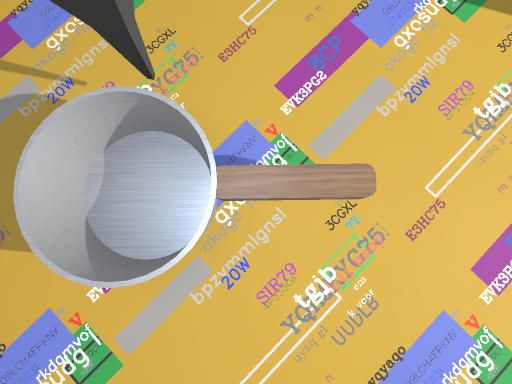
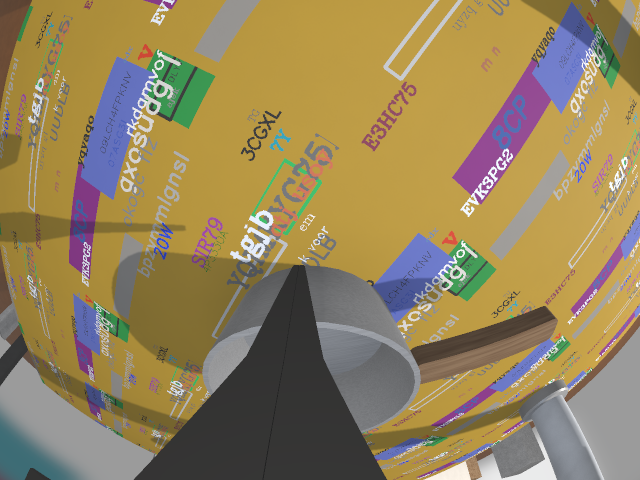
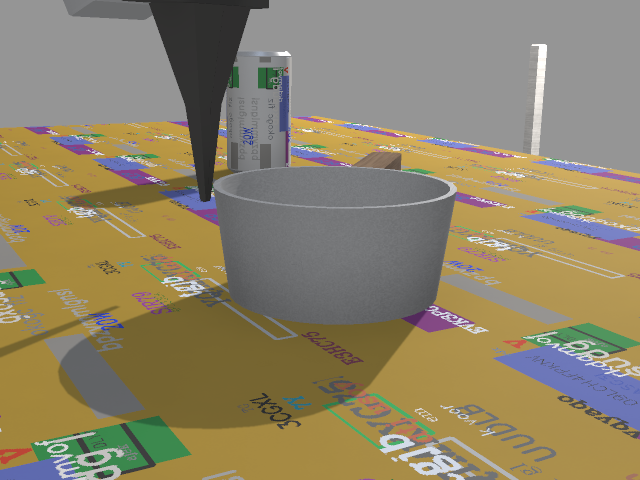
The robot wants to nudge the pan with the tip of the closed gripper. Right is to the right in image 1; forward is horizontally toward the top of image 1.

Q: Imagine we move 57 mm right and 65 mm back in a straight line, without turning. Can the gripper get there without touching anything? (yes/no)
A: no
